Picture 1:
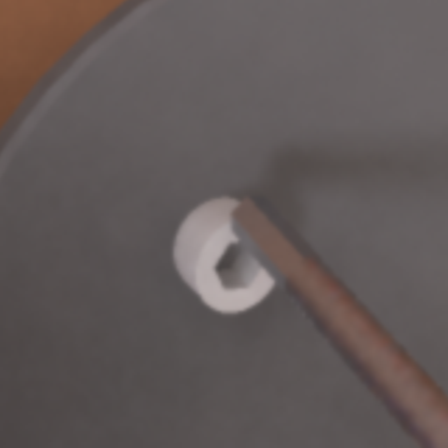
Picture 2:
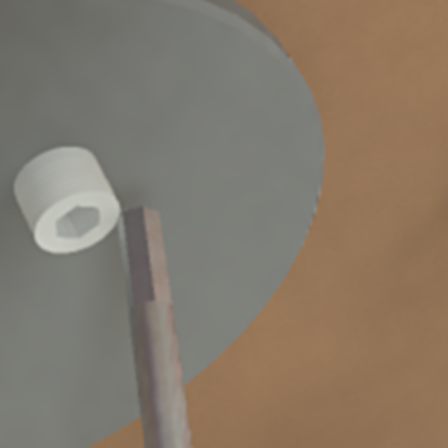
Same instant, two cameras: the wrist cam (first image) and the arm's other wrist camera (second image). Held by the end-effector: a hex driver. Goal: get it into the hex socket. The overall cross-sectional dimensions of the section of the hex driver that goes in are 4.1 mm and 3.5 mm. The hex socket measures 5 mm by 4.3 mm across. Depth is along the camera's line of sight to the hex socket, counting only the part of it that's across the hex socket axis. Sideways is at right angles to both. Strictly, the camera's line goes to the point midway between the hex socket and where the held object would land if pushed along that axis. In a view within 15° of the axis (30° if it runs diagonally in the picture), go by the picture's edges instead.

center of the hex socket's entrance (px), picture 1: [239, 265]
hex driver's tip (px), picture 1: [246, 212]
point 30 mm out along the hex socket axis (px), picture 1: [391, 409]
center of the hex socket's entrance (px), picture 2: [77, 222]
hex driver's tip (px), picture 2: [137, 214]
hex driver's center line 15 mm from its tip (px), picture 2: [156, 361]
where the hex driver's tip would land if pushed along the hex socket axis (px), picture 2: [131, 201]
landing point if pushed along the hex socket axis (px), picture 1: [239, 206]

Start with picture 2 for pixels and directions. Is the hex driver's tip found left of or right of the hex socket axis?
right

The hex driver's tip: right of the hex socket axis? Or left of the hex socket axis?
right

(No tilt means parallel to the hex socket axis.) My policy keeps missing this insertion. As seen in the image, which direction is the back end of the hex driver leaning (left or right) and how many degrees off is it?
Left, 17 degrees

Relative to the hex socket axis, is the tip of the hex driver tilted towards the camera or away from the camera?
towards

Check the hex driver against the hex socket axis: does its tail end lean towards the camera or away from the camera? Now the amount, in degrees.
7° away

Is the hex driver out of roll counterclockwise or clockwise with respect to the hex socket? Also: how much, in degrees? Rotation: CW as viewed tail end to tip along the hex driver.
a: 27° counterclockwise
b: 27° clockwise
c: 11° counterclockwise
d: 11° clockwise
d

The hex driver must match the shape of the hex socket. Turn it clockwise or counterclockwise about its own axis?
counterclockwise
